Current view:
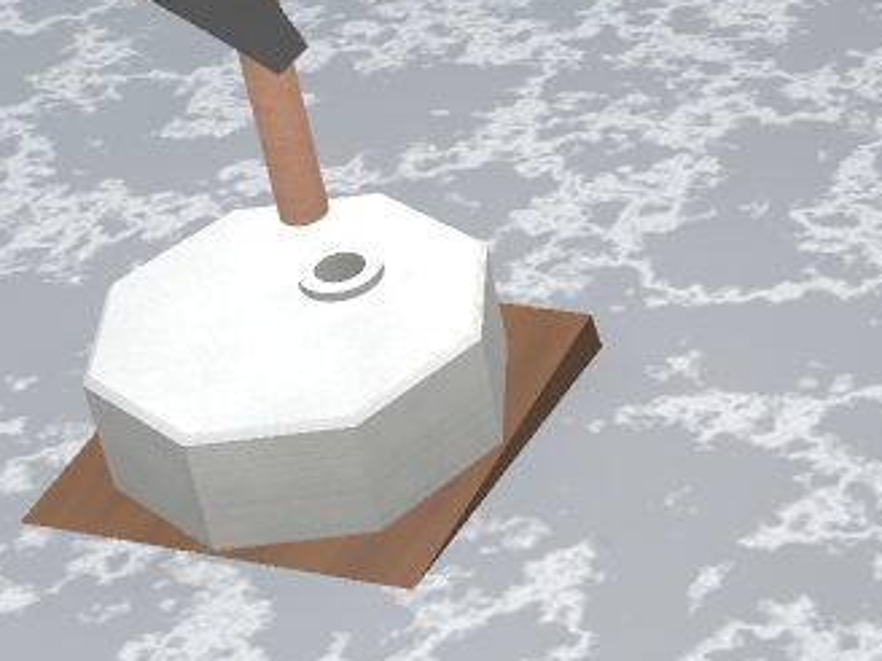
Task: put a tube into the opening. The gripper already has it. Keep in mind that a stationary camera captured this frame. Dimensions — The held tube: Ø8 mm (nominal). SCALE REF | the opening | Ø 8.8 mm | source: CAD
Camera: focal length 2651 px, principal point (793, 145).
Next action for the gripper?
Shift the tube 0.0034 m right and 0.0097 m away from the camera. Then slide it straight in.
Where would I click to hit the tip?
(304, 212)
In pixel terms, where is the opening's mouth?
(339, 267)
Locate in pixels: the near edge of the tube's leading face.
(307, 225)
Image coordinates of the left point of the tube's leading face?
(279, 218)
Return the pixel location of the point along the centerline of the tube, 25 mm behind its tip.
(271, 79)
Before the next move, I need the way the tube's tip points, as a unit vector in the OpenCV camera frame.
[0.11, 0.84, 0.54]
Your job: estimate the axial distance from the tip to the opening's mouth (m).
0.0183 m
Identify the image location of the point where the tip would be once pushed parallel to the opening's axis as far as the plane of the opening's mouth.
(326, 304)
